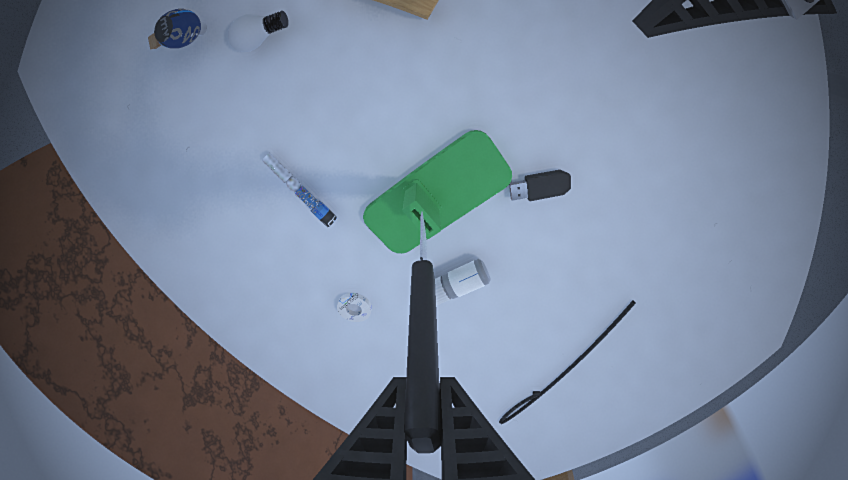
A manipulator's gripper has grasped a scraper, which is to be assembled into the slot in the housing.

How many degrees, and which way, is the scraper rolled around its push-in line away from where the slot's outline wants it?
30.4° clockwise.
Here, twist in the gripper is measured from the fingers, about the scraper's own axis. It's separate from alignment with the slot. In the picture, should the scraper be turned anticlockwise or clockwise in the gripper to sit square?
clockwise
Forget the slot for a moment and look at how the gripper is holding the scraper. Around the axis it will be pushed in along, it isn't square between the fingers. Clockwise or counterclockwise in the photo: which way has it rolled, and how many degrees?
counterclockwise, 7.3 degrees
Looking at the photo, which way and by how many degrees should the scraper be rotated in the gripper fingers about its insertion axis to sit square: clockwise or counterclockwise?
clockwise, 7.3°
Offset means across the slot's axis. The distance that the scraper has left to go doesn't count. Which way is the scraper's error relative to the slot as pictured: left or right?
Right
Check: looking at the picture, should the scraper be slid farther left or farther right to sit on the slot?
Farther left
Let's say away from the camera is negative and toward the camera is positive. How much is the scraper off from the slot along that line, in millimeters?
+5 mm
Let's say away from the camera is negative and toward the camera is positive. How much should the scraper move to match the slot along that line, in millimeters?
-5 mm
